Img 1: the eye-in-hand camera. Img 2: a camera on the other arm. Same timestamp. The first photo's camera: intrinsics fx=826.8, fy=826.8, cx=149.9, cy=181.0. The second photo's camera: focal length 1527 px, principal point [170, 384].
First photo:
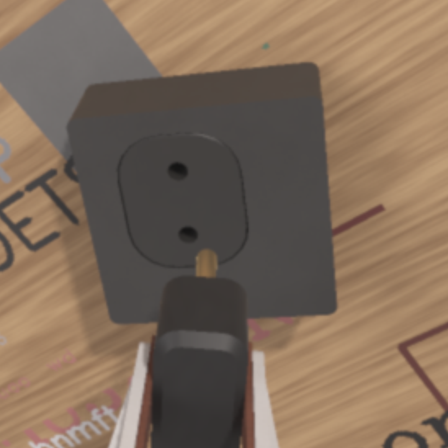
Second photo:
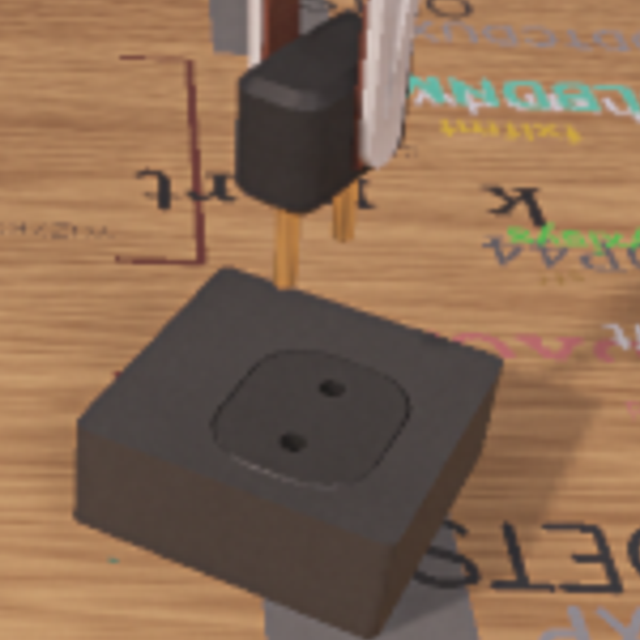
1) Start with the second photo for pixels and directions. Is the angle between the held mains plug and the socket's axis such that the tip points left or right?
right
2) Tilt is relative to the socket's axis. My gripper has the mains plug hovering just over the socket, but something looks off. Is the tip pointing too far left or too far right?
Too far right.
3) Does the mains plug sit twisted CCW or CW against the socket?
It sits twisted 10° CW.
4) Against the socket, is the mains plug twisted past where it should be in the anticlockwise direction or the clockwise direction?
clockwise
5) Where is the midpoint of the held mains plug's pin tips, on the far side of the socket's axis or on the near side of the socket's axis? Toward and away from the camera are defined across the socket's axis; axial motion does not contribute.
far side
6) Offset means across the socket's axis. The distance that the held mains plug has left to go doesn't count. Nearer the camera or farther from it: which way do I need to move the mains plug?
Nearer the camera.
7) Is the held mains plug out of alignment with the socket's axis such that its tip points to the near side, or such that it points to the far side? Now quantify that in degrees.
2 degrees to the far side
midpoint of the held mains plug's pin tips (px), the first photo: [204, 291]
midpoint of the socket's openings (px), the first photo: [183, 203]
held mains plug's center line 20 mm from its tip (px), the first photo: [201, 343]
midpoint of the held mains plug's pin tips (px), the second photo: [314, 260]
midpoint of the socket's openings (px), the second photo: [312, 414]
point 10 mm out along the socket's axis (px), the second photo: [319, 372]
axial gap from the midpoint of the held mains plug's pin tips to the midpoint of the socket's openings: 28 mm
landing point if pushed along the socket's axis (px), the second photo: [296, 381]
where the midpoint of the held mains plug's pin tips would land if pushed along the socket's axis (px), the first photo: [213, 228]
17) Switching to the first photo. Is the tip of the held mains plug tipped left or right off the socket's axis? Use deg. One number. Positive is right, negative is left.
-2
